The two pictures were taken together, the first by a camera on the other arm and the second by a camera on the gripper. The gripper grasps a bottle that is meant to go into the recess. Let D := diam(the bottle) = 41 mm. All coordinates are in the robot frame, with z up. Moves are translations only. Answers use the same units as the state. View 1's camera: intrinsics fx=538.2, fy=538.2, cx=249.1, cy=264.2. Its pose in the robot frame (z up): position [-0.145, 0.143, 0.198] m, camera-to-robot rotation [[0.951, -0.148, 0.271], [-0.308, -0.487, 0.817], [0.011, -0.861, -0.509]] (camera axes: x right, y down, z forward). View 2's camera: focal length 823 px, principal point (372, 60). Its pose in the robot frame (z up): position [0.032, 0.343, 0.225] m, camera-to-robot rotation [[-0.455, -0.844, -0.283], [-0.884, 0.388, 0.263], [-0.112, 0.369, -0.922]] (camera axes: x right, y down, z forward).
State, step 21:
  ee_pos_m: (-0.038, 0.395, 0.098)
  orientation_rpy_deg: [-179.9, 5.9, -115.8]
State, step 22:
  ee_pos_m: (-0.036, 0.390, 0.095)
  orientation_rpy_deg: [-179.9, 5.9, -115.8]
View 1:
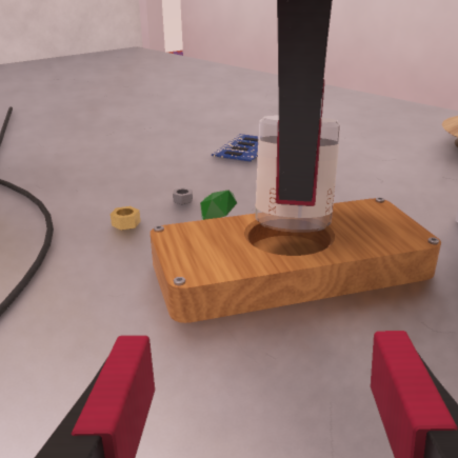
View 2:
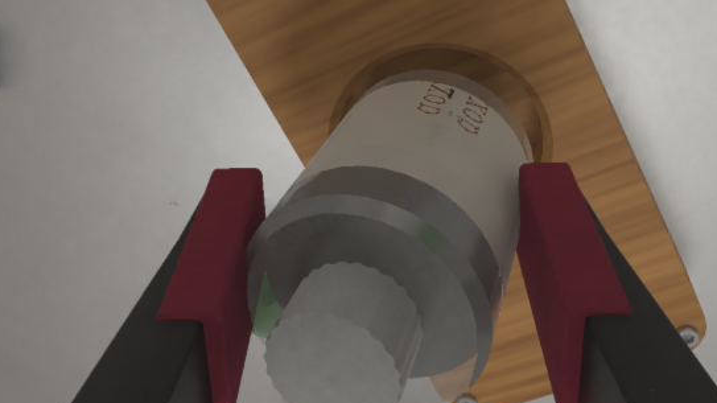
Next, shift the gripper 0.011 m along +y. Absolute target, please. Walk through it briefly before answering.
Now at (-0.036, 0.390, 0.095)
Move by (0.000, 0.011, 0.000)
x: -0.036 + 0.000 = -0.036
y: 0.390 + 0.011 = 0.401
z: 0.095 + 0.000 = 0.095
Answer: (-0.036, 0.401, 0.095)

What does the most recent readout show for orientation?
[-179.9, 5.9, -115.8]

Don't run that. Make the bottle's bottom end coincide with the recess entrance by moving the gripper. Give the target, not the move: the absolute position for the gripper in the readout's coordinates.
(-0.037, 0.391, 0.088)

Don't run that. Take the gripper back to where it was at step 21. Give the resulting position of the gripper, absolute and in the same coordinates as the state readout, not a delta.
(-0.038, 0.395, 0.098)
